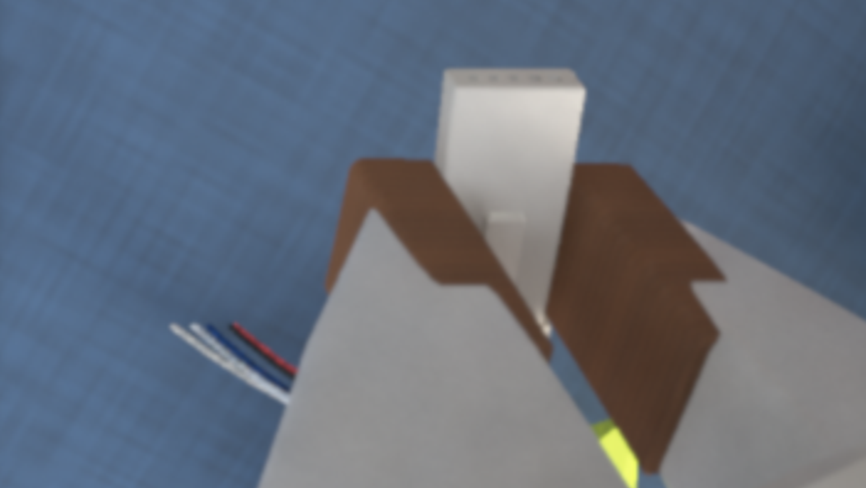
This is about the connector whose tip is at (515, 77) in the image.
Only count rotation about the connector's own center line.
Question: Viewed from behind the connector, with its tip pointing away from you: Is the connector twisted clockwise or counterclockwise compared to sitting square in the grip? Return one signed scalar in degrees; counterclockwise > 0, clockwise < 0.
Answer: 8
